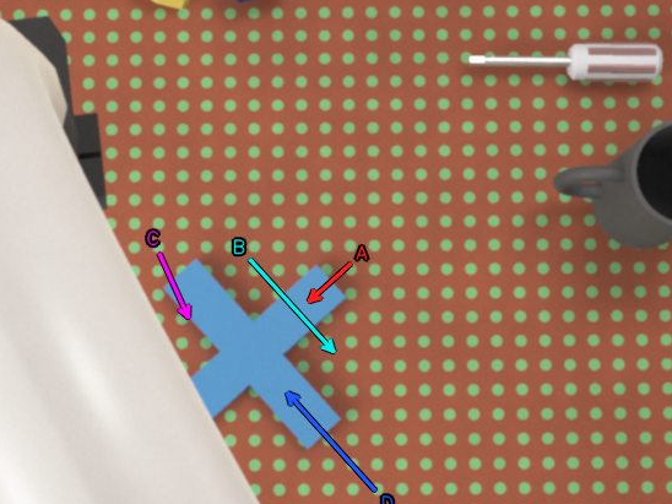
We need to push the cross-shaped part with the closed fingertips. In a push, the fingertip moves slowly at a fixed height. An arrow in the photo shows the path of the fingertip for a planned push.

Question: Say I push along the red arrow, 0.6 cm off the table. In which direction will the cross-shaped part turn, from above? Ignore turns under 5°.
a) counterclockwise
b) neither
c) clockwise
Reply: b
